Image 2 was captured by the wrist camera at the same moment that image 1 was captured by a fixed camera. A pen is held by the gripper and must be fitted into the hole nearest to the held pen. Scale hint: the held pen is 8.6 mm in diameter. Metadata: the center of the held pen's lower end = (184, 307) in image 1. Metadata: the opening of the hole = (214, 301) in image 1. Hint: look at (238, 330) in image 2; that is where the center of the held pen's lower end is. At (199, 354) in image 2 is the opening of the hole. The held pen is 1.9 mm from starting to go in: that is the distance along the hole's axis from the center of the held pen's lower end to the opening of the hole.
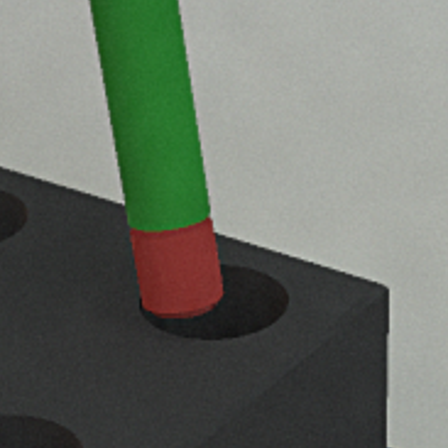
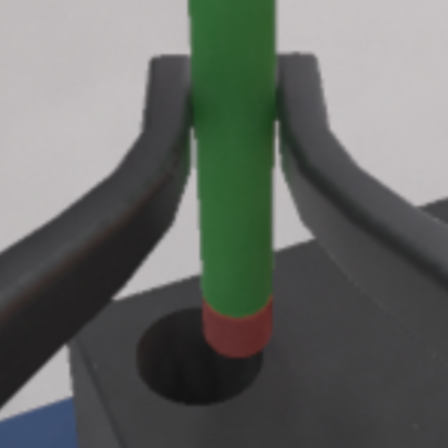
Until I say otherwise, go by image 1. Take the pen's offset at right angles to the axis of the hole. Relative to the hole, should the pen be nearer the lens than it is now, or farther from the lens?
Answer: Farther

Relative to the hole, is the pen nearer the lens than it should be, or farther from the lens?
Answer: Nearer

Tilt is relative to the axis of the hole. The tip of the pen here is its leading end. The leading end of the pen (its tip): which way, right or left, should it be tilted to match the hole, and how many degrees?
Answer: Left, 6°

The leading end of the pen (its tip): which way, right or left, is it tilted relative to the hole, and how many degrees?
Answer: Right, 6°

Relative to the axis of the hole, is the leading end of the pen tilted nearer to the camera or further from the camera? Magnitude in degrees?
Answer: 10° nearer

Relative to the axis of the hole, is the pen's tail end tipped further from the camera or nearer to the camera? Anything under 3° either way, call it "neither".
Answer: Further
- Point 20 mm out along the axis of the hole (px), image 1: (206, 126)
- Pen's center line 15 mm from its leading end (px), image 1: (161, 167)
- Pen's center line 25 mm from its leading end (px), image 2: (236, 209)
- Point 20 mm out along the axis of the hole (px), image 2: (194, 233)
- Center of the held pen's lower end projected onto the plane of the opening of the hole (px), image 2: (238, 341)
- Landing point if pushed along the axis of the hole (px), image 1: (185, 322)

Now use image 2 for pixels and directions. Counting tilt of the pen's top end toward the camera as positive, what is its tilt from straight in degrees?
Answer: 12°

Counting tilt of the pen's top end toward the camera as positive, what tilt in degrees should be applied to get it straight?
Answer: -12°
